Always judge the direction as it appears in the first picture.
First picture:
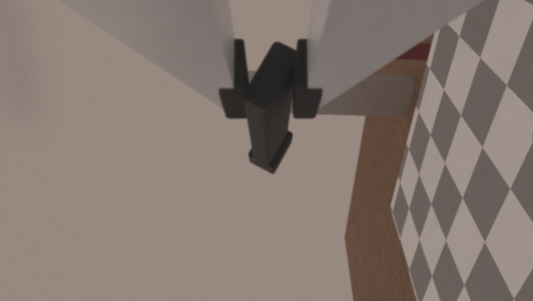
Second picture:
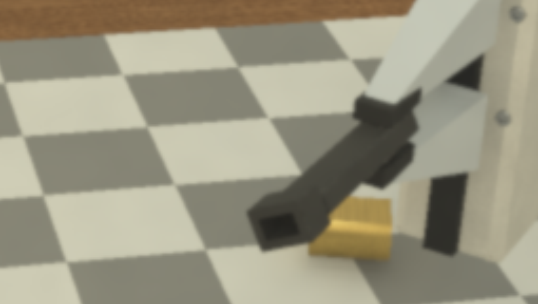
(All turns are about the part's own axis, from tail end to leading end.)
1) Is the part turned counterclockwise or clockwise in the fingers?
Clockwise
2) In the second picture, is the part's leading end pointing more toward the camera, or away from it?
Toward
